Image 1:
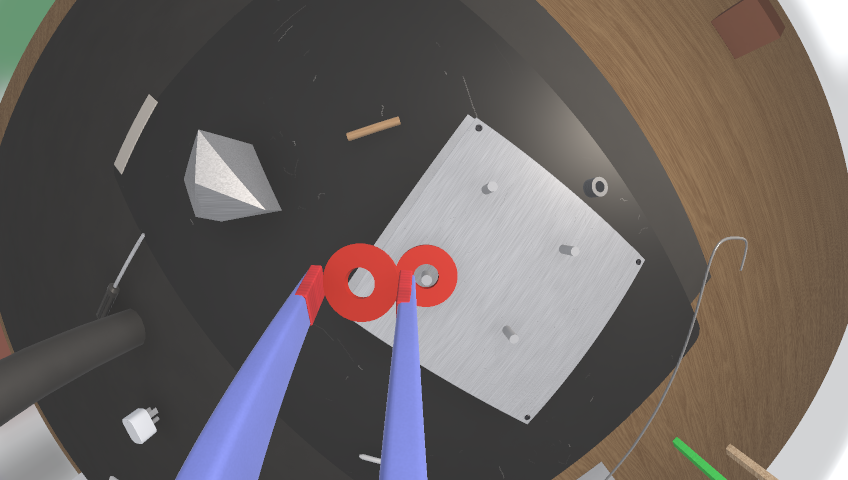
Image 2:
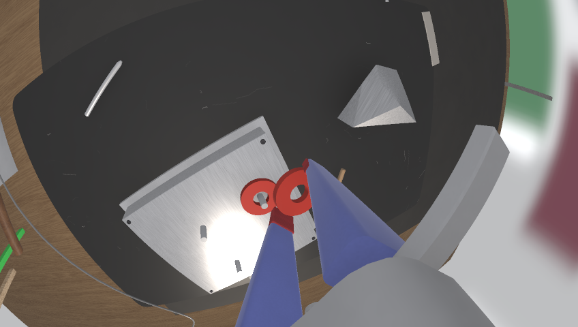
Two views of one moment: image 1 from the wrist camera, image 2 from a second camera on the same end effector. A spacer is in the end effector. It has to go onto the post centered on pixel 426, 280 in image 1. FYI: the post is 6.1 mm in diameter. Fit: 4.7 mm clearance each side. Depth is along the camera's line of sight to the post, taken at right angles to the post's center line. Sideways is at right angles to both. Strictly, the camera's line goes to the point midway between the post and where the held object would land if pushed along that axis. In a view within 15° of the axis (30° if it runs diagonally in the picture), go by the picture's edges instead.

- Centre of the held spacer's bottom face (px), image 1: (362, 282)
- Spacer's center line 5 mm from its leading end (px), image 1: (359, 283)
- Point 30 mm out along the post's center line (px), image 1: (428, 291)
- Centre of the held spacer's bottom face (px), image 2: (296, 190)
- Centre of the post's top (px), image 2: (264, 206)
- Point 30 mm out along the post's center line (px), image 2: (274, 227)
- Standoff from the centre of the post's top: 24 mm
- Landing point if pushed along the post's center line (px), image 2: (285, 176)
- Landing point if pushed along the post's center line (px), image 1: (369, 274)
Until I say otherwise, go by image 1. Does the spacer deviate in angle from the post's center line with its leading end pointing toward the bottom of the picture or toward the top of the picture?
Down
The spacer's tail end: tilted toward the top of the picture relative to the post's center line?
Yes
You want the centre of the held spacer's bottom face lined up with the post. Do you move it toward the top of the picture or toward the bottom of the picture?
Down
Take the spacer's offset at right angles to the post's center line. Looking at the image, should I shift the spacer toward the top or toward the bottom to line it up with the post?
Shift it toward the bottom of the image.
